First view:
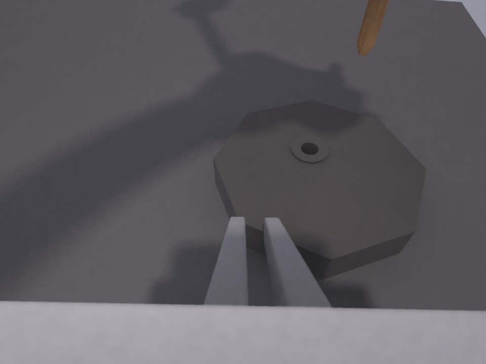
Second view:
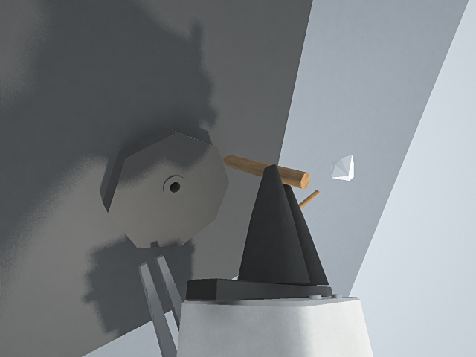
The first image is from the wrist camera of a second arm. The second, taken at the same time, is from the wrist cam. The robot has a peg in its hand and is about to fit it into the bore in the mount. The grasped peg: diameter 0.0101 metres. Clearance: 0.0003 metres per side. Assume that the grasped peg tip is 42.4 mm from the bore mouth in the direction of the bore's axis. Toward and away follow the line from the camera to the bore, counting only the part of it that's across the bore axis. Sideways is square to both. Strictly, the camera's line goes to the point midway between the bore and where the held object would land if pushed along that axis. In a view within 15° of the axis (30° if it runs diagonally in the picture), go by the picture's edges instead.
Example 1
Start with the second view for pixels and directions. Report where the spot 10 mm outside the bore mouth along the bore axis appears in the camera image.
(179, 191)
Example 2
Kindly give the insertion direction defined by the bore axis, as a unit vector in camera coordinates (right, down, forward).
[-0.64, -0.34, 0.69]
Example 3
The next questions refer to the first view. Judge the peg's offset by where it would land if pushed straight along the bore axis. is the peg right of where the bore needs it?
yes
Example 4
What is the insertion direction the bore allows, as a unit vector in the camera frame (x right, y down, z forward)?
[-0.01, 0.65, 0.76]
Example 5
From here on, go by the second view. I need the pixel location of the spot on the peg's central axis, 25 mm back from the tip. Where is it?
(246, 165)
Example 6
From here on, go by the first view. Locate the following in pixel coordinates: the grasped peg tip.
(362, 54)
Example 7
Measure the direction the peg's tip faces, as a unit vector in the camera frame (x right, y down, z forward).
[-0.05, 0.72, 0.69]
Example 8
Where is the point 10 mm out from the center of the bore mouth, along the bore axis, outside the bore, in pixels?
(312, 136)
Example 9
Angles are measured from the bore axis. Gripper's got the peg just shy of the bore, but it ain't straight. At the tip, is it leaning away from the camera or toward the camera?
Toward
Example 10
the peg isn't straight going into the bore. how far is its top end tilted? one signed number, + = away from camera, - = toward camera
+6°
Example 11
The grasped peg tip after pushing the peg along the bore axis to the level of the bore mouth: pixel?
(344, 113)
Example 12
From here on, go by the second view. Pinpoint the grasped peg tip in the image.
(225, 159)
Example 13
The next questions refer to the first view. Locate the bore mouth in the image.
(309, 148)
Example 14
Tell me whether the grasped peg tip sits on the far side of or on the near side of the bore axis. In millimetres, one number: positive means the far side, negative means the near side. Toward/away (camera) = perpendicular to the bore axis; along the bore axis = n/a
41.3
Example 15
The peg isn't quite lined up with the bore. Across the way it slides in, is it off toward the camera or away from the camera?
away
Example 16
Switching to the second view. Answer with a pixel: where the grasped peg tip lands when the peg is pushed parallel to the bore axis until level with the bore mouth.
(199, 147)
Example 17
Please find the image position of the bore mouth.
(175, 187)
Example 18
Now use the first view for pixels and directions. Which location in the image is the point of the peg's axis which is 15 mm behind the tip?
(370, 27)
